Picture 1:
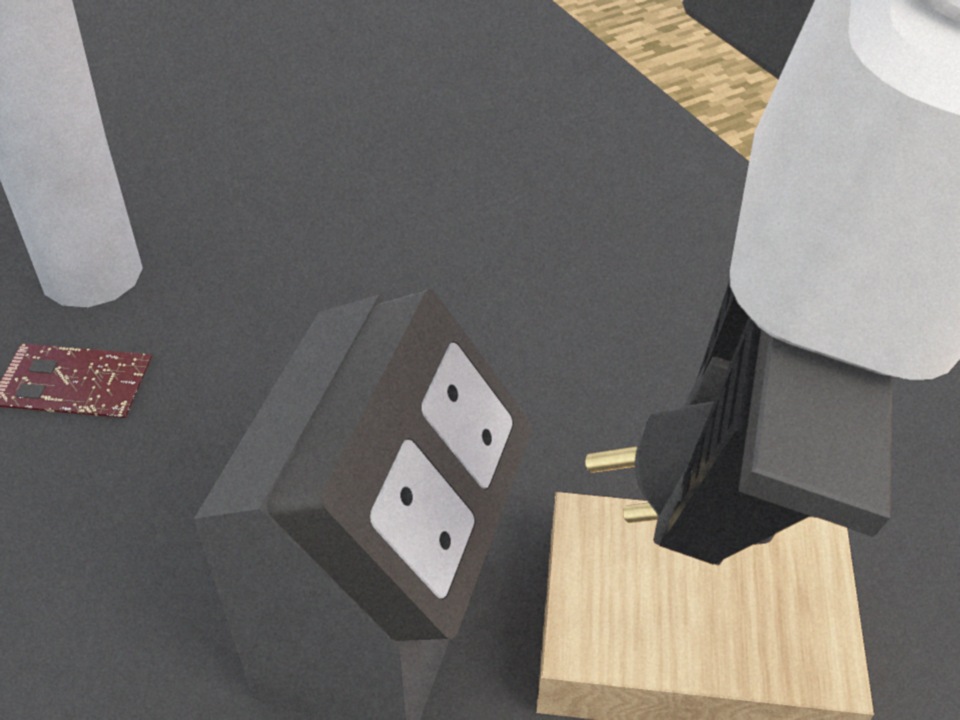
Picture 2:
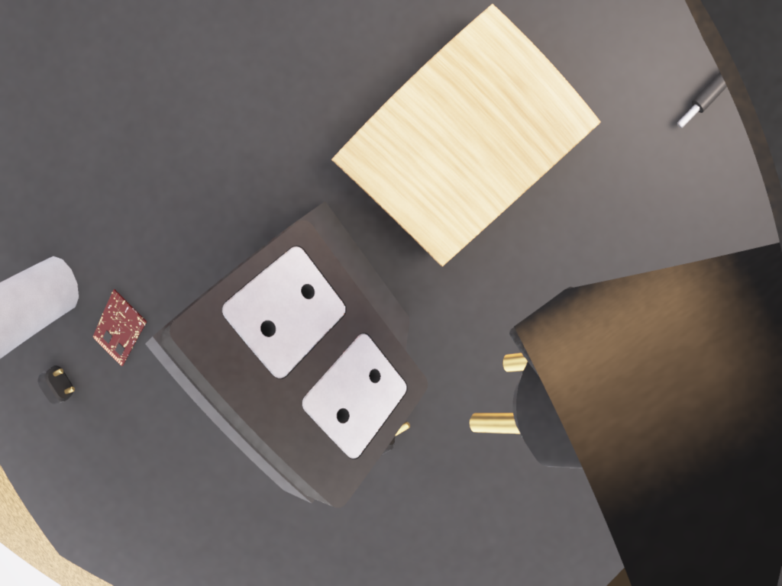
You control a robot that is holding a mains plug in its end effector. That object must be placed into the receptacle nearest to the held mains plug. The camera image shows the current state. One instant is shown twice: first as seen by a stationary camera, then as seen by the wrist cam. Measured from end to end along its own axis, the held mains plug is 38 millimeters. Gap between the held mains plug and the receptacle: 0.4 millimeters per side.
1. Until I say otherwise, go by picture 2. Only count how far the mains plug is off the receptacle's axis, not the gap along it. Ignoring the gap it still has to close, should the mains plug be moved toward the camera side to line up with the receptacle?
No

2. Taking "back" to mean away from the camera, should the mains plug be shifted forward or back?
back
